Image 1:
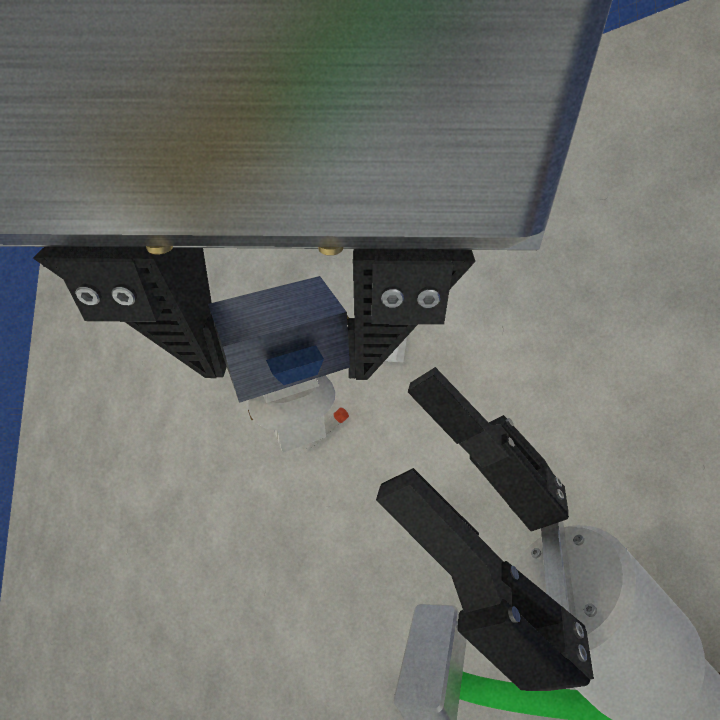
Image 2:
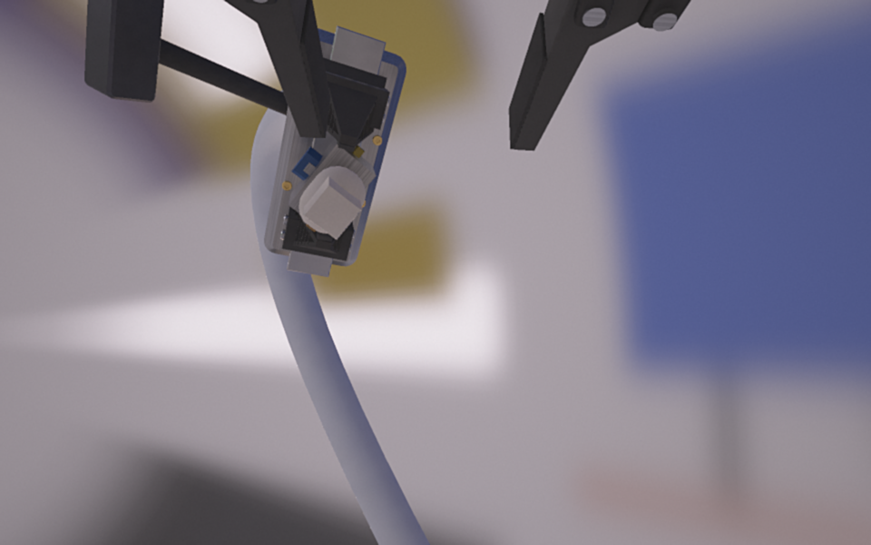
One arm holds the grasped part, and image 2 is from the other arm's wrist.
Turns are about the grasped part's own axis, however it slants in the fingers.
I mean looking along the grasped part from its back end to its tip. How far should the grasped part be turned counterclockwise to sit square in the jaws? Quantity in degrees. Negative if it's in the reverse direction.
-25
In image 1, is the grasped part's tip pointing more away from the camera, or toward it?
away
